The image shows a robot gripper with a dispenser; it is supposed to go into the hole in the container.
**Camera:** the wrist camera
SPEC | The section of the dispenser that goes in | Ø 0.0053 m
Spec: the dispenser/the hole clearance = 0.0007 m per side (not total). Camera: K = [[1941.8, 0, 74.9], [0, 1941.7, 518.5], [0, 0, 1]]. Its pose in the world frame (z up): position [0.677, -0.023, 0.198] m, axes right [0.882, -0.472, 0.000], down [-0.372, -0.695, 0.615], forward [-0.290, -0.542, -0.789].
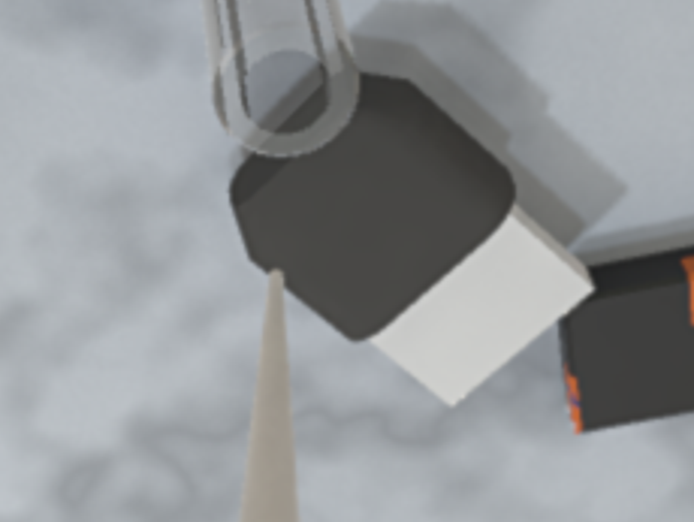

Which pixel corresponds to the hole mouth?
(286, 92)
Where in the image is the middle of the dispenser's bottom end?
(275, 275)
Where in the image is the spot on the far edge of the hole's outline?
(293, 133)
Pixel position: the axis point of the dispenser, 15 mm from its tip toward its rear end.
(272, 399)
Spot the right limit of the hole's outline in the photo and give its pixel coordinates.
(331, 83)
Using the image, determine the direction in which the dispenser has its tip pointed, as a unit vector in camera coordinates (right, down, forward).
[0.09, -0.68, 0.73]
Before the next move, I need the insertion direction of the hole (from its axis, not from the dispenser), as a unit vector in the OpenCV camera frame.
[0.00, -0.61, 0.79]
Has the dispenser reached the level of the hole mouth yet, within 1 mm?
yes
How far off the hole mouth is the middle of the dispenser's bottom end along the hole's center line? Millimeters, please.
0.2 mm
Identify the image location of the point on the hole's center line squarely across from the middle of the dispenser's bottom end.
(286, 93)
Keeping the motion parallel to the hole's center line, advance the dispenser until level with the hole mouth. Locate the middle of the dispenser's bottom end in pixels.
(275, 274)
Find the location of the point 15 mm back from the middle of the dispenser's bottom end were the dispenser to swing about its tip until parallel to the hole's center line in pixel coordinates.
(293, 384)
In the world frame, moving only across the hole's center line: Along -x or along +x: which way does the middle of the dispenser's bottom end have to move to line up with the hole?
+x
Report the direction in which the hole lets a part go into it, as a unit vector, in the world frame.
[0.00, 0.00, -1.00]
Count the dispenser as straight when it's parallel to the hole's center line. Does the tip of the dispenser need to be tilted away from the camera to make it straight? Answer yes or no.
yes
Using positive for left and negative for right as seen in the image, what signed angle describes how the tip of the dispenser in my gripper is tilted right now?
-6.2°
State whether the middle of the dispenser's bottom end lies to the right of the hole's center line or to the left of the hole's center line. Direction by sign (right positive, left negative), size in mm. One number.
-3.1
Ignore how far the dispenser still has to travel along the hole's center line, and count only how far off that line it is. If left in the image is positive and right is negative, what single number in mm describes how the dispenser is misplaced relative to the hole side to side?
+3.1 mm
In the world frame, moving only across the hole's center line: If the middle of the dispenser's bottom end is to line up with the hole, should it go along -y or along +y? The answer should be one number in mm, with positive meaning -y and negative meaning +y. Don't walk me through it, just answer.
-13.5
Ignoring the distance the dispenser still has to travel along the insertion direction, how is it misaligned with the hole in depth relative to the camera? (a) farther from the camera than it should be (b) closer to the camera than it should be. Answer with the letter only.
a
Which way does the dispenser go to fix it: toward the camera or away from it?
Toward the camera, 14.9 mm.
